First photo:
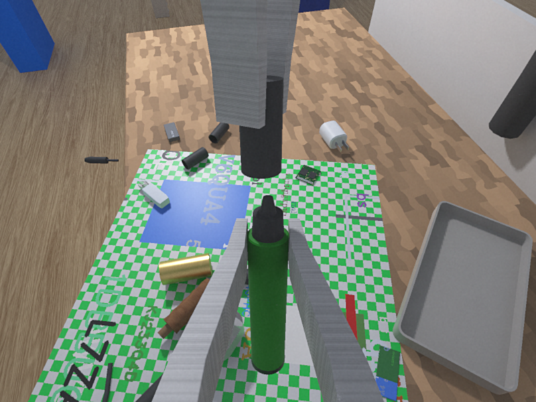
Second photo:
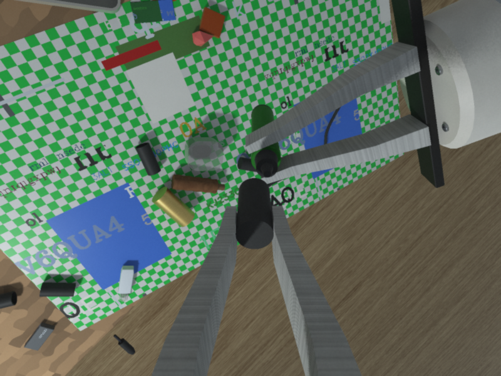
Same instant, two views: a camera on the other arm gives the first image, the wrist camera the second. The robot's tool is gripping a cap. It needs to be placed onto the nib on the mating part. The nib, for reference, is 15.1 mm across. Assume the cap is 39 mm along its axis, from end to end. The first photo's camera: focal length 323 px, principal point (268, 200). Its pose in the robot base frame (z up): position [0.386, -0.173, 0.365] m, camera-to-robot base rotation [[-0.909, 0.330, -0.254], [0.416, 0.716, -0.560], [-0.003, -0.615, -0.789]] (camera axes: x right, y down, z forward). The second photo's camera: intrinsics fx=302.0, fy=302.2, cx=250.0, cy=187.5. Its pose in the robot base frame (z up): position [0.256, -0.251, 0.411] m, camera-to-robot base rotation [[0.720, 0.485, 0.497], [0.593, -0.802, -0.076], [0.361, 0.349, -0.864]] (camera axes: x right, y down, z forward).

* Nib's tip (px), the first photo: (268, 197)
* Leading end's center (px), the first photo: (261, 170)
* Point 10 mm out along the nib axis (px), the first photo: (268, 176)
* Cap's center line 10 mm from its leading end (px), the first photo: (261, 149)
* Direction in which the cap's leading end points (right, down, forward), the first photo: [0.00, 0.88, 0.48]
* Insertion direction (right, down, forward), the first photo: [0.00, 0.88, 0.48]
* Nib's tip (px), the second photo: (267, 174)
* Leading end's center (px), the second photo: (254, 191)
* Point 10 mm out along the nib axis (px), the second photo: (268, 182)
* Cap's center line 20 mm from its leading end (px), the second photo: (254, 211)
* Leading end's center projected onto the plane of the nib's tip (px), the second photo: (254, 183)
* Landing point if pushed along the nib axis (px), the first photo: (261, 187)
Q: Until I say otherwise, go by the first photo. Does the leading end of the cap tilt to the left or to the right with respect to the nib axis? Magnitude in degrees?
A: 0 degrees
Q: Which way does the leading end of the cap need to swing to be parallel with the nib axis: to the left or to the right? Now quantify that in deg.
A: 0 degrees
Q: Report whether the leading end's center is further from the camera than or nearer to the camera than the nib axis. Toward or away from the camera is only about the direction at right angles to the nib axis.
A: Further
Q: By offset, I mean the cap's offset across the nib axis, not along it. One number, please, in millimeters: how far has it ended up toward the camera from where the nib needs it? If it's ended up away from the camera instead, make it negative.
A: -10.1 mm
